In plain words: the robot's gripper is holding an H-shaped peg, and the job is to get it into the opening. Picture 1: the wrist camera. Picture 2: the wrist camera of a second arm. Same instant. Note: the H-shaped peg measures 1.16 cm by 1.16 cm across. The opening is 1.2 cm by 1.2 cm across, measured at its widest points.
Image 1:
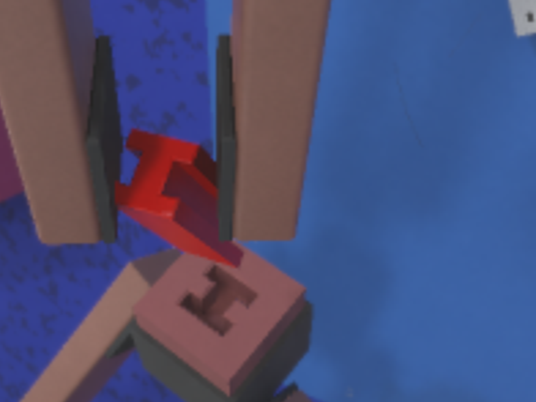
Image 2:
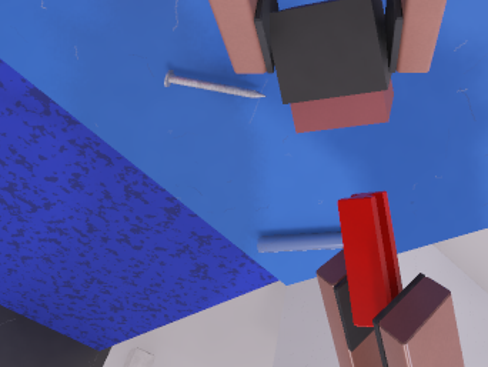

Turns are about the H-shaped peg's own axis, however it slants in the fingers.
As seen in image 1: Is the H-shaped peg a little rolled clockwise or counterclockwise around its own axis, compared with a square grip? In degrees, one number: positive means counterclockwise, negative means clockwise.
-22
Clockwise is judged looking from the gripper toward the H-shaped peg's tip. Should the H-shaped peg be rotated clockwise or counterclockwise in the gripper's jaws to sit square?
counterclockwise
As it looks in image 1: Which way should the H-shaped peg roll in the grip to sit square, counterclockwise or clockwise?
counterclockwise
